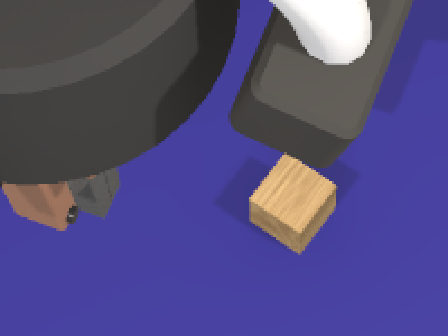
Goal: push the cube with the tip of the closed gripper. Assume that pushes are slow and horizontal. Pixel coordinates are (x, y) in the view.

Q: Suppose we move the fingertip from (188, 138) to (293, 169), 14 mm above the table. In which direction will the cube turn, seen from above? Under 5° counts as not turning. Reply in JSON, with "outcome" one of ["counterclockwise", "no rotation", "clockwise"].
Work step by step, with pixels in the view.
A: In the view, it goes mostly right.
The center of mass is at (292, 203).
The push's line passes above the center of mass.
Pushing right, above the center of mass, turns it clockwise.
Answer: {"outcome": "clockwise"}
